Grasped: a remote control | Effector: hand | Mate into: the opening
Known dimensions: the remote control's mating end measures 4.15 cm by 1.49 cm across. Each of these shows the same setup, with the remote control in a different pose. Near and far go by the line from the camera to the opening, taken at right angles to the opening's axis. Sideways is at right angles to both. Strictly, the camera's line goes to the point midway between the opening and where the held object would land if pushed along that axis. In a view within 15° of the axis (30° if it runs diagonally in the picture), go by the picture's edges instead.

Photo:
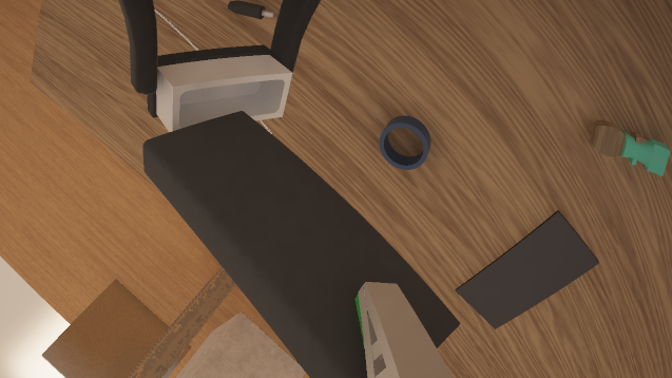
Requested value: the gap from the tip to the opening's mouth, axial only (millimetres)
6.6 mm

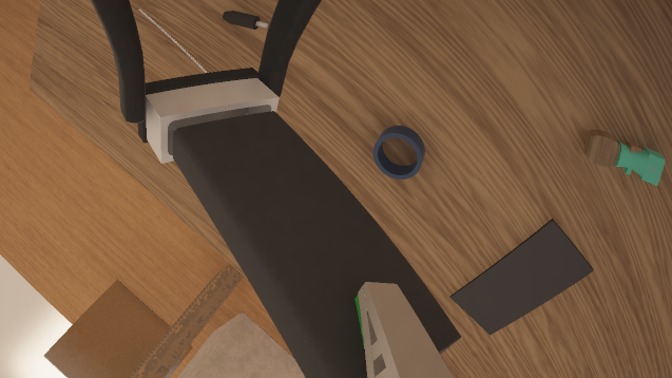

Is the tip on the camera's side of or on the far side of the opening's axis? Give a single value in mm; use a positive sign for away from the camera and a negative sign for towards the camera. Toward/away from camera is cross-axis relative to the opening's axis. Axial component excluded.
0.0

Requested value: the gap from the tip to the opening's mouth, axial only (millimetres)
4.0 mm

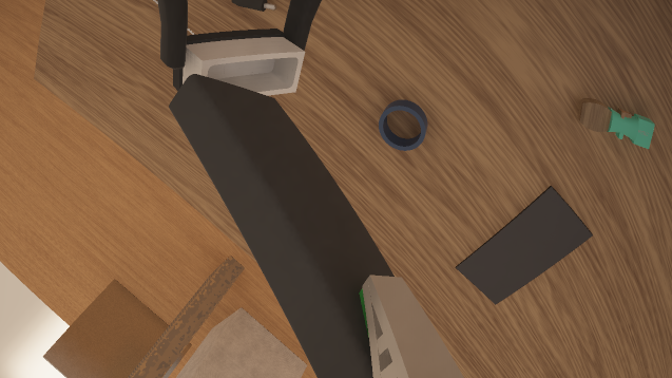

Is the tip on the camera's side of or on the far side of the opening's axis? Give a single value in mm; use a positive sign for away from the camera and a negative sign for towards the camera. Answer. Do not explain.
-20.8

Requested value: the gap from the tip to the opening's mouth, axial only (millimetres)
21.9 mm

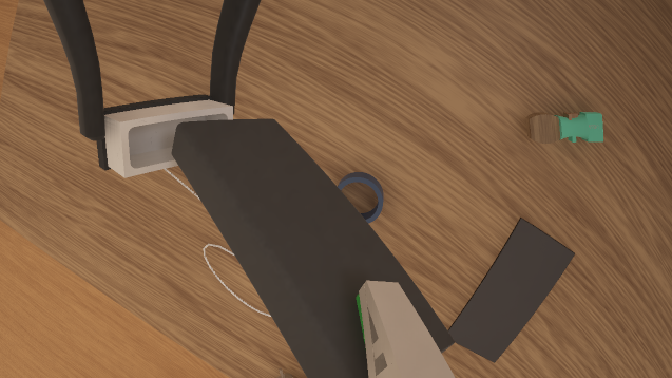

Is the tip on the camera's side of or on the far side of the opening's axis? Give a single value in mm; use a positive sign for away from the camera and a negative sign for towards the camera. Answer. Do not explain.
10.9

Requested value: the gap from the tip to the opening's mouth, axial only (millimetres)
10.1 mm

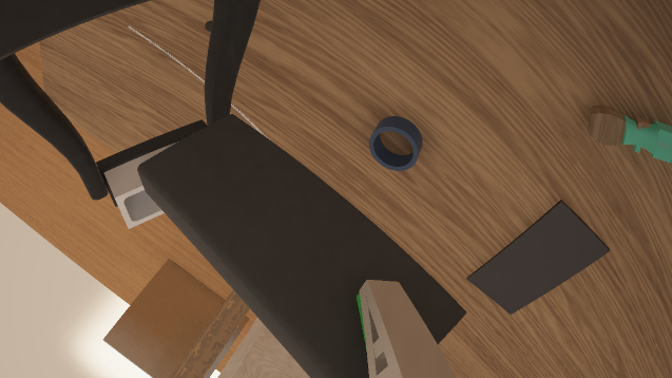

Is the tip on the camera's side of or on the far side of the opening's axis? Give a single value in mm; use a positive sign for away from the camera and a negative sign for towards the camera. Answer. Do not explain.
-22.8

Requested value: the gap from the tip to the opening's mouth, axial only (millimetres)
8.8 mm

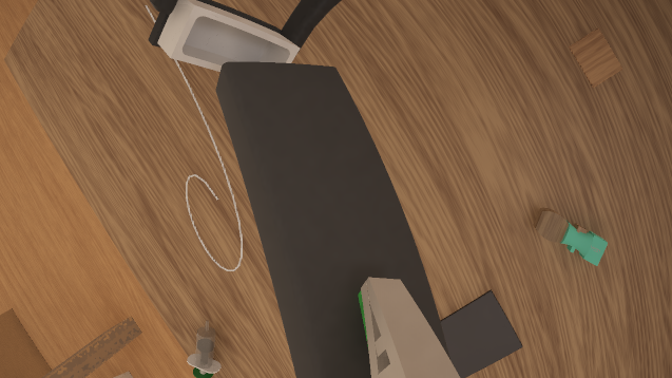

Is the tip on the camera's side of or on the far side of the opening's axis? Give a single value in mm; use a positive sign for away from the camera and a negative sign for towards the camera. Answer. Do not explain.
6.0

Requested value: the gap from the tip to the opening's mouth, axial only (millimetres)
19.5 mm
